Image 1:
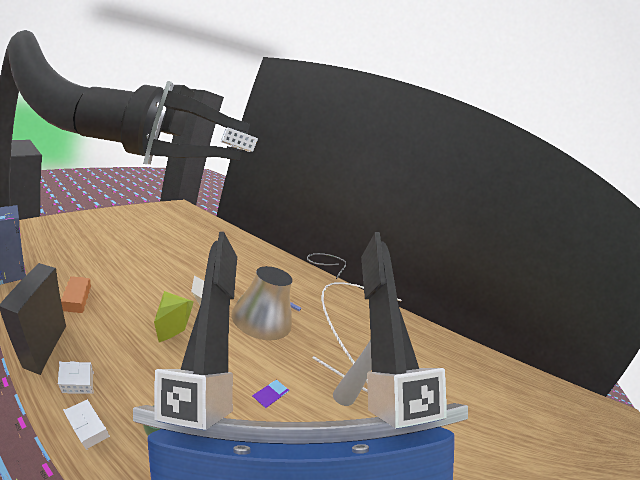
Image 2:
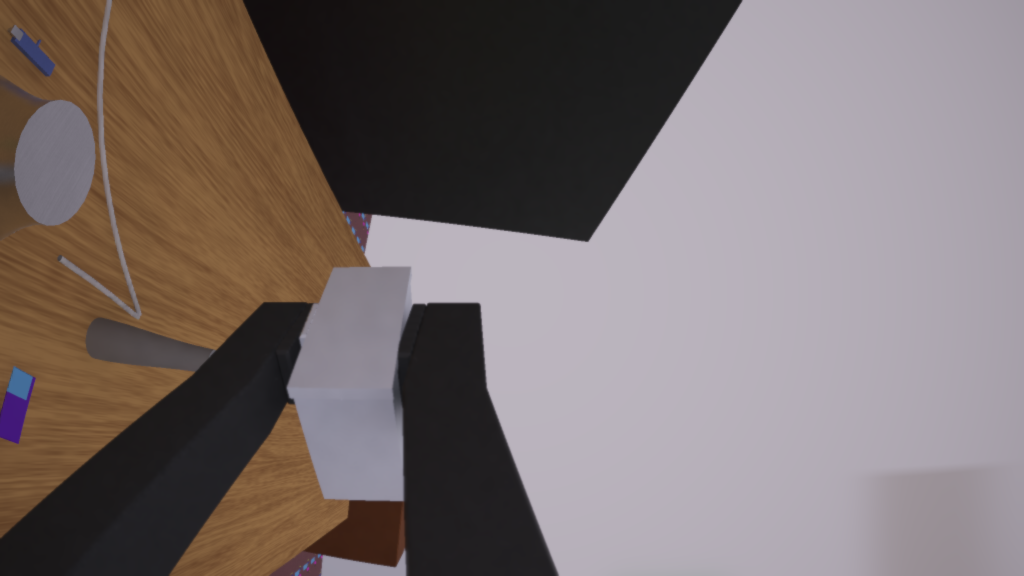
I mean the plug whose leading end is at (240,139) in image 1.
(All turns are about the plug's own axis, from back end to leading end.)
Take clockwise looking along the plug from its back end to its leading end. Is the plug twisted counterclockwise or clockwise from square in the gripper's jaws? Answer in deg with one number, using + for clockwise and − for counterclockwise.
-4.3
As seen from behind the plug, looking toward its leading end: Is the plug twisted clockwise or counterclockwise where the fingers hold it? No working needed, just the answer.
counterclockwise
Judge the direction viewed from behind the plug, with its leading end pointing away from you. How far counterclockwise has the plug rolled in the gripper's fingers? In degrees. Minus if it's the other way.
4.3
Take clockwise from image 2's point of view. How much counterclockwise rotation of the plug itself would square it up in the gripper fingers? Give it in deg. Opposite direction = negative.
-4.3
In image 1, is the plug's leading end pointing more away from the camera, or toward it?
toward
